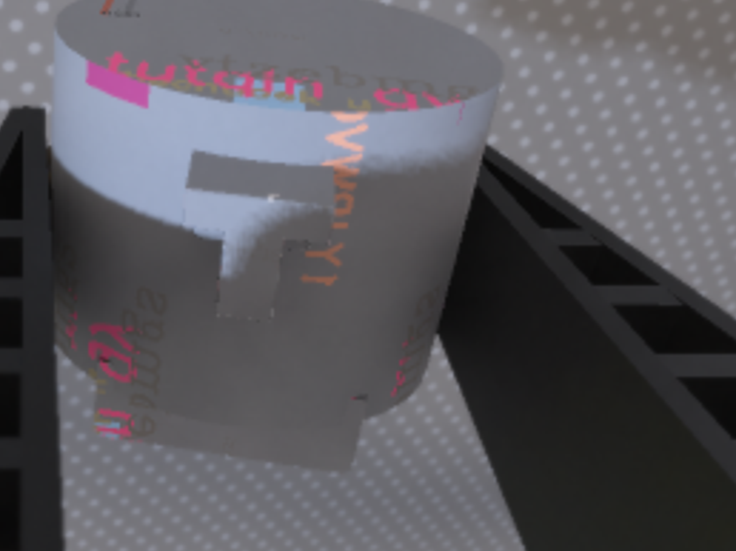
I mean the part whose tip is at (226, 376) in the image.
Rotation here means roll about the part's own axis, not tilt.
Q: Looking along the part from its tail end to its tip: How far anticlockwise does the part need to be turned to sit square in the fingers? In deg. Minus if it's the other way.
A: 13
